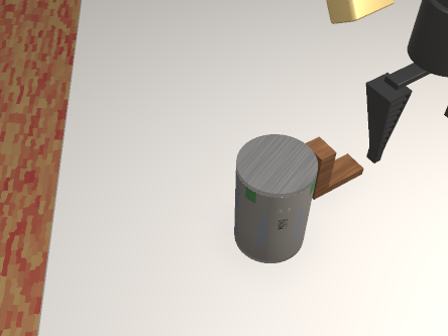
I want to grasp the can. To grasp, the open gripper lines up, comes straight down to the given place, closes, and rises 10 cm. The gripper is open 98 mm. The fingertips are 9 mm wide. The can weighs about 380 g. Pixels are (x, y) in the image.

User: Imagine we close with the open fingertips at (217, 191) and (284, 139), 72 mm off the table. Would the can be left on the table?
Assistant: Yes.
